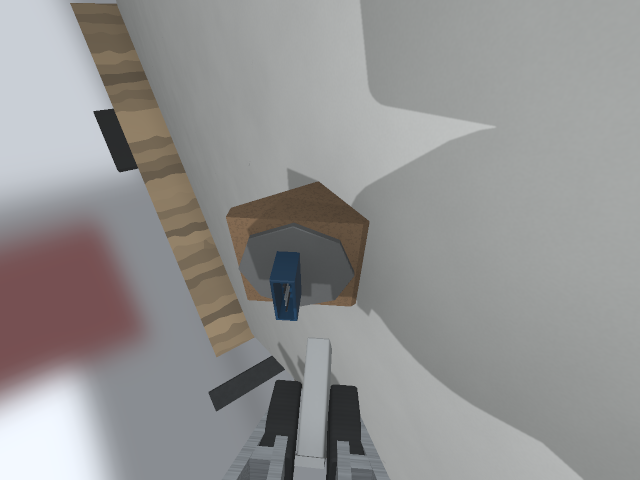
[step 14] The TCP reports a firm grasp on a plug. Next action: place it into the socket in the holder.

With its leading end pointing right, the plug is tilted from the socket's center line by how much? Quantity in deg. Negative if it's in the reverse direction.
-2
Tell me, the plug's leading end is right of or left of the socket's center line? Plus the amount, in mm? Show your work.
Leading end at (321, 343), socket at (284, 302)
Gap along the axis ≈ 20.4 mm
Pushed straight in, it lands at (324, 293)
Its miss has a component of 38.4 px right
Scale that way ≈ 2.5 px/mm
Offset = 38.4 / 2.5 = 15.4 mm
=> 15.4 mm right
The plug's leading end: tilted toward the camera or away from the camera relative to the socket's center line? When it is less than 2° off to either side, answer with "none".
Toward
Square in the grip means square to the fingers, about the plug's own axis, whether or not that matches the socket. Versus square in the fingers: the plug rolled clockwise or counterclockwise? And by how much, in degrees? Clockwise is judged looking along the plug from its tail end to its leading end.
4° counterclockwise
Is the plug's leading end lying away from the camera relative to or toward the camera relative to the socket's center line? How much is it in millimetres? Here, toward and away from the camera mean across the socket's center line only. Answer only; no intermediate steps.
9.0 mm toward
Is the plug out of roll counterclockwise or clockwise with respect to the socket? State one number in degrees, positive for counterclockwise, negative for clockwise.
+3
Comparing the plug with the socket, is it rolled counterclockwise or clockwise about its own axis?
Counterclockwise
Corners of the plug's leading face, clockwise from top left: (307, 337), (329, 338), (332, 348), (314, 346)
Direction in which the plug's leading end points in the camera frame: [0.07, -0.88, 0.46]
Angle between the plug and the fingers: 46°
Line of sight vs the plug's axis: 83°
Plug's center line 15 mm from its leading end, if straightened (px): (317, 391)
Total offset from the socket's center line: 17.8 mm
